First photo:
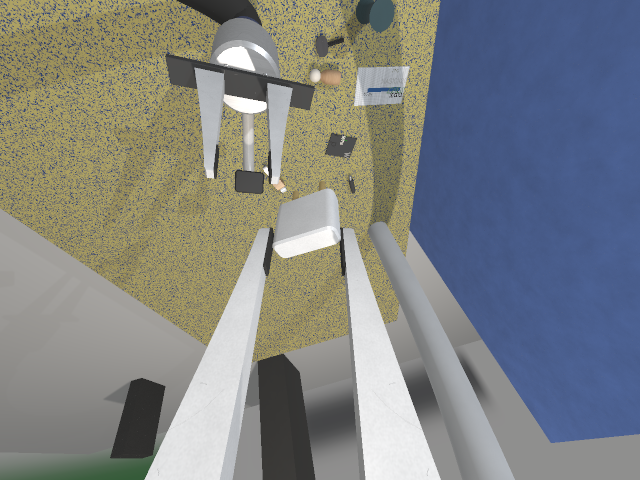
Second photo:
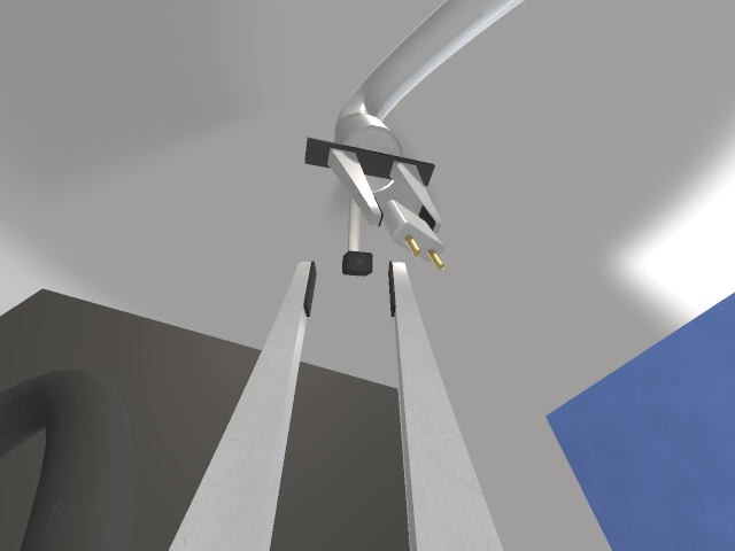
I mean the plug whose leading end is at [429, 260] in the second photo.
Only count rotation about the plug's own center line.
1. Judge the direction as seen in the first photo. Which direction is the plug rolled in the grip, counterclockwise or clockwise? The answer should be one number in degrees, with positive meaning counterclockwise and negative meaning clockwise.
23
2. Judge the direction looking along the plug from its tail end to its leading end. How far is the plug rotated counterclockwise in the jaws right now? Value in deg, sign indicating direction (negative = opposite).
23
